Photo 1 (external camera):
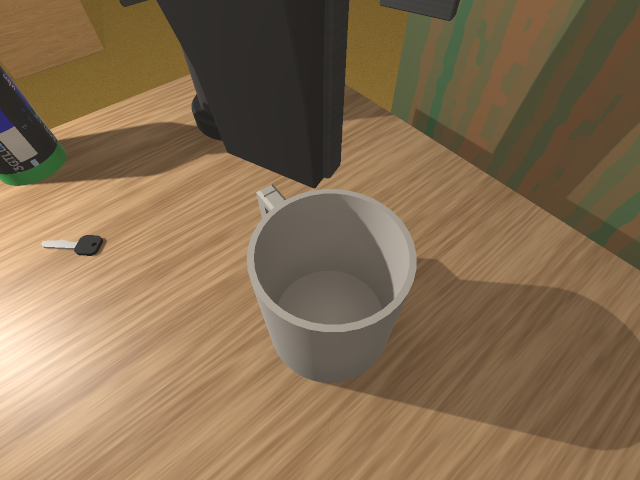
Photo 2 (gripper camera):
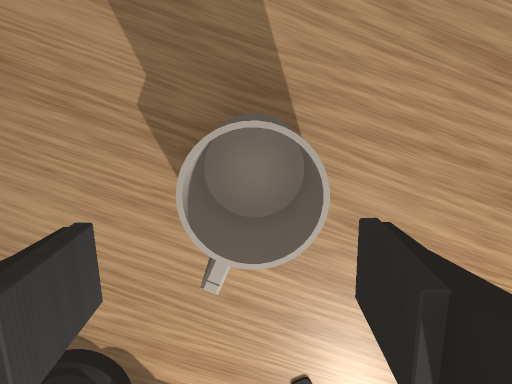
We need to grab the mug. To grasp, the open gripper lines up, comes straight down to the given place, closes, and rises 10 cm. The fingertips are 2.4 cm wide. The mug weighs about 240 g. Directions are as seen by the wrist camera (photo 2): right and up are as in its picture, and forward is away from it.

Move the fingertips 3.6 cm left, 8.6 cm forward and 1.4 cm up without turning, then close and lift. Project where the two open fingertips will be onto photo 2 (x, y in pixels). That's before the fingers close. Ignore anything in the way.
(99, 206) and (246, 204)

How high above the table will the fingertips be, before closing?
9.7 cm

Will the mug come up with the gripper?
No.
